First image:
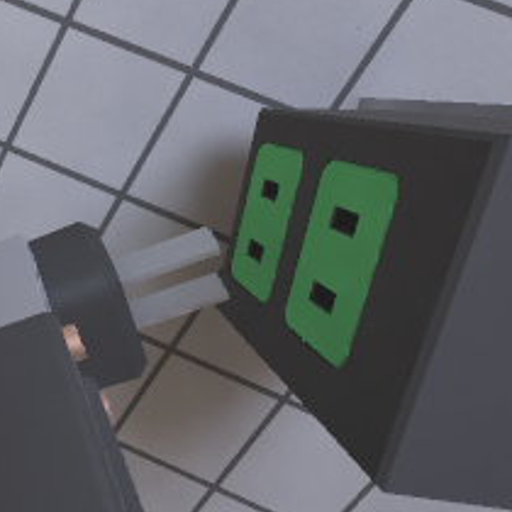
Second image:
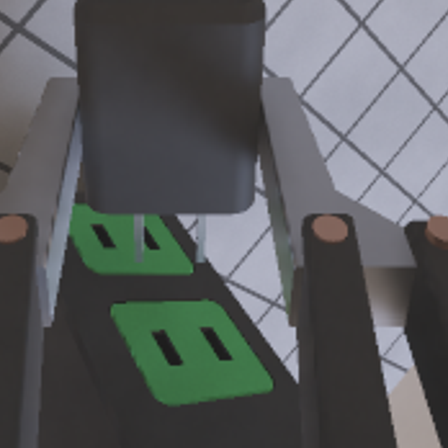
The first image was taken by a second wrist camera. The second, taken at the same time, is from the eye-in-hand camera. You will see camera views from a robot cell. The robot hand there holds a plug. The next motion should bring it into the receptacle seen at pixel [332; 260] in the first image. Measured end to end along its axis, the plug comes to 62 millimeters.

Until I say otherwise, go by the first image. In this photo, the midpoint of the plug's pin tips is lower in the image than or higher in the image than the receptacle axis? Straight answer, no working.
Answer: lower
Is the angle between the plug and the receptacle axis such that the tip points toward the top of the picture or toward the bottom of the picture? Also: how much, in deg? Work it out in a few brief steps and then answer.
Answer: Tip at (219, 262)
20 mm back along its center line: (110, 300)
If it were straight, that would be at (105, 254)
The difference has a component of 45.9 px toward the bottom of the picture
At about 5.13 px/mm, that's 45.9 / 5.13 = 8.9 mm
Its tail end leans asin(8.9 / 20) = 26° that way, so its tip points toward the top of the picture
Answer: 26 degrees up
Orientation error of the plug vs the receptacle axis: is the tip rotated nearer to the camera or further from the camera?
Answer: nearer
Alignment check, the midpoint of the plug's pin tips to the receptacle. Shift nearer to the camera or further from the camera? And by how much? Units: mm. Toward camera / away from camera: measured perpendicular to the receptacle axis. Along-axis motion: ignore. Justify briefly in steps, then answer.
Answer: The first image: tip at (219, 262), receptacle at (332, 260)
The second image: tip at (169, 251), receptacle at (192, 345)
Let g be the gap along the axis, d the offset away from the first image's camera, and s the offset downward in the first image
s ≈ 1.8 mm
In the first image it looks 16.5 mm out along the axis: 0.92 g + 0.4 d = 16.5
In the second image it looks -12.4 mm across the axis (right is positive): -0.89 d - 0.45 s = -12.4
Solving: g = 12.3 mm, d = 13.0 mm
Answer: 13.0 mm nearer
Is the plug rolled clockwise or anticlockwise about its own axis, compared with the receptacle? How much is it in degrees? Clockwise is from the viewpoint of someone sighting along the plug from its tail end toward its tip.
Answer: 28 degrees clockwise
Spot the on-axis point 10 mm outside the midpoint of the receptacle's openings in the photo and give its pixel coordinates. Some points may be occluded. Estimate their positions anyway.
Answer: (263, 255)
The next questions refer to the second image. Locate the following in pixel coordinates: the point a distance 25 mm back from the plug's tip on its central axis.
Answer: (169, 155)
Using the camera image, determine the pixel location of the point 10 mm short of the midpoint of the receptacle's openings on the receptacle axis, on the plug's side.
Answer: (212, 304)
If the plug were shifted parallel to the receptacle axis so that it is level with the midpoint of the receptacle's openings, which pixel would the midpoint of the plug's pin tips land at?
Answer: (146, 300)
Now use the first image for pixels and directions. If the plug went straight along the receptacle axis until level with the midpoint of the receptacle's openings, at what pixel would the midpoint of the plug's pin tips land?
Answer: (295, 267)
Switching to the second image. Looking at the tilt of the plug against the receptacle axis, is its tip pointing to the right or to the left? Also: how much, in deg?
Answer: 17 degrees right
